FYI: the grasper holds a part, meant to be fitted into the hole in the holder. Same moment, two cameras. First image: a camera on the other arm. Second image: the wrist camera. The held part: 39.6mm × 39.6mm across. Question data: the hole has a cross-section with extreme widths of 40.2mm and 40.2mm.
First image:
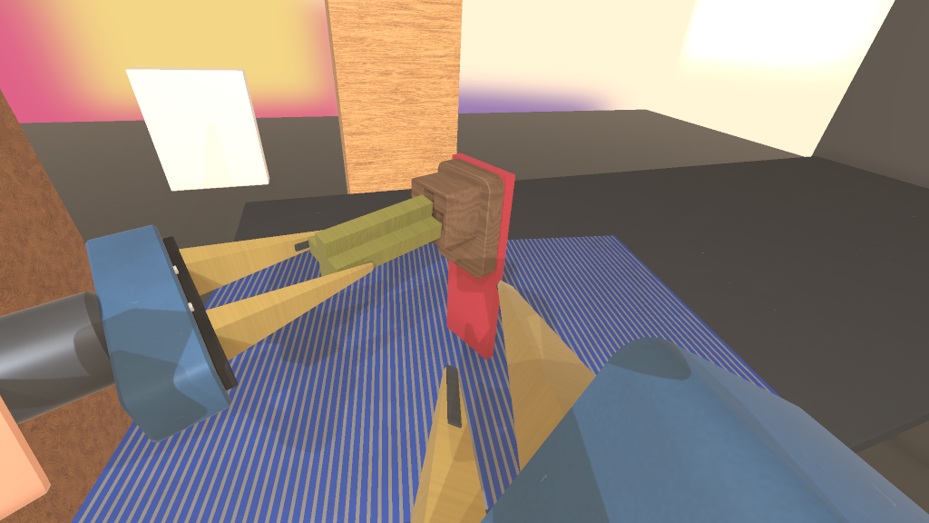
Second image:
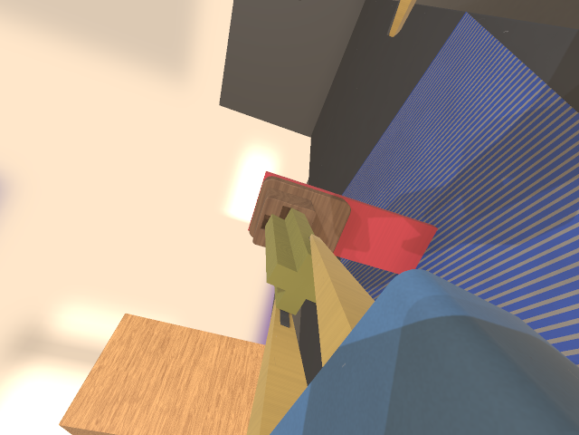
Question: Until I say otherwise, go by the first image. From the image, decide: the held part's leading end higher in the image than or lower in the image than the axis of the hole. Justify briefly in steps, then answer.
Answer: Leading end at x=425, y=218, hole at x=428, y=213
Gap along the axis ≈ 3.4 mm
Pushed straight in, it lands at x=429, y=217
Its miss has a component of 4.0 px toward the bottom of the picture
Scale that way ≈ 1.2 px/mm
Offset = 4.0 / 1.2 = 3.3 mm
Final answer: Lower

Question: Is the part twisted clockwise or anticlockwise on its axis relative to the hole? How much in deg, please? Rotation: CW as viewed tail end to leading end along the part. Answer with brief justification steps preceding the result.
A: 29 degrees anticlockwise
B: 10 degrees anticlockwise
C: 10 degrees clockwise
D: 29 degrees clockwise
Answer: Across its leading end, its midline runs from x=424, y=237 to x=427, y=198
Matched to the hole, that would run from x=427, y=239 to x=424, y=196
So it's rolled about 10° clockwise
Final answer: C

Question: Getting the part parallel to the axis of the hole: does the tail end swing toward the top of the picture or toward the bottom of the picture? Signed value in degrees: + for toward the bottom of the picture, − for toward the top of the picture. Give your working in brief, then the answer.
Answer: Leading end at x=425, y=218
50 mm back along its center line: x=374, y=239
If it were straight, that would be at x=372, y=235
The difference has a component of 4.4 px toward the bottom of the picture
At about 1.33 px/mm, that's 4.4 / 1.33 = 3.3 mm
Its tail end leans asin(3.3 / 50) = 4° that way, so its leading end points toward the top of the picture
Final answer: -4
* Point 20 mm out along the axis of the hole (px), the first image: x=408, y=219
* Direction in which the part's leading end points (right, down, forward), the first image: [0.72, -0.38, 0.57]
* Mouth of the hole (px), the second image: x=283, y=228
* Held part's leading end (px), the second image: x=287, y=229
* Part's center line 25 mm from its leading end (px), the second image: x=290, y=240
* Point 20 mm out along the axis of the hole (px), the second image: x=284, y=237
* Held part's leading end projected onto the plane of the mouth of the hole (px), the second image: x=287, y=227
